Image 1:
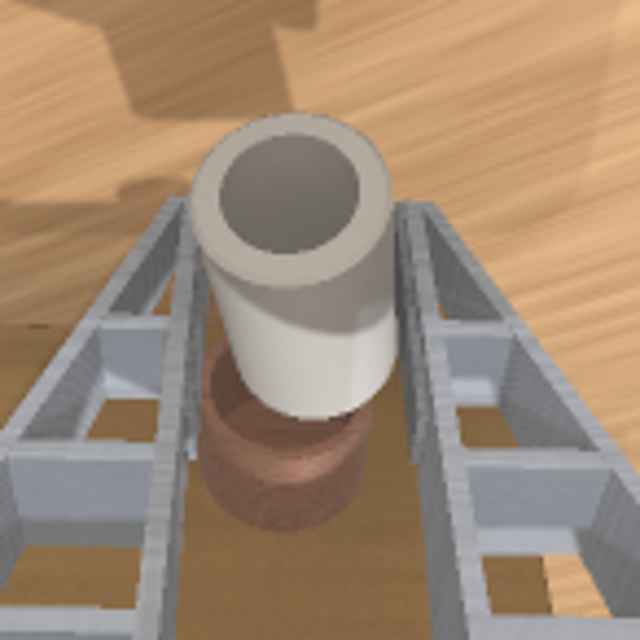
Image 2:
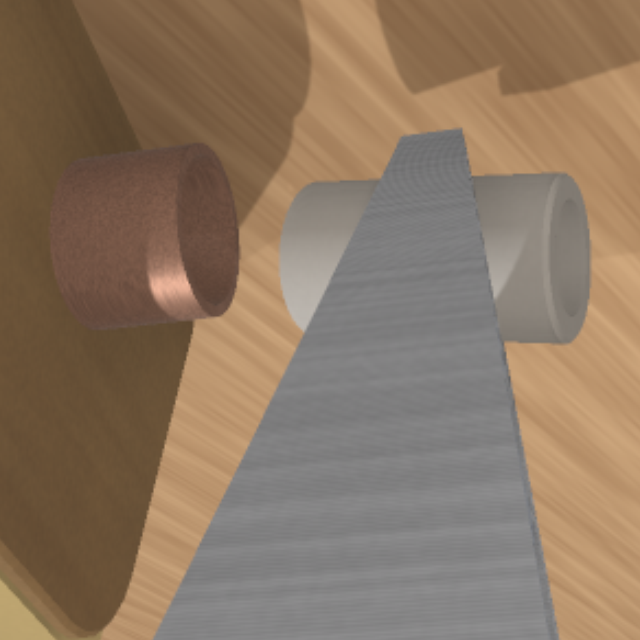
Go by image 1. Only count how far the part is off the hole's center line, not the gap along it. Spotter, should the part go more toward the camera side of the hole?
No

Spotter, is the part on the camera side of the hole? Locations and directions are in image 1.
Yes

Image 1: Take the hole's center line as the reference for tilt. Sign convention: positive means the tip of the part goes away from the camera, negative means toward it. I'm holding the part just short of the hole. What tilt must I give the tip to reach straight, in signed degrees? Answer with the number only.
-15.7

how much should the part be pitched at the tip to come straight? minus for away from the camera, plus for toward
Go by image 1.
+15.7°

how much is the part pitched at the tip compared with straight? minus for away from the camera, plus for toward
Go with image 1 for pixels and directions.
-15.7°

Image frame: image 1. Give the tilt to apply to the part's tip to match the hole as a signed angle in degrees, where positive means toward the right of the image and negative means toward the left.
-6.2°

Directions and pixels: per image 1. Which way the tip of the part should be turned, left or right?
It should be turned to the left.

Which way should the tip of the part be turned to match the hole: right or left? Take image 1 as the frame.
Left

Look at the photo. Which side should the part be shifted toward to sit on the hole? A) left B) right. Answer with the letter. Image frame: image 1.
A

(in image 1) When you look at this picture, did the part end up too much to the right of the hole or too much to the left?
right

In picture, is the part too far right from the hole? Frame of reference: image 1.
Yes
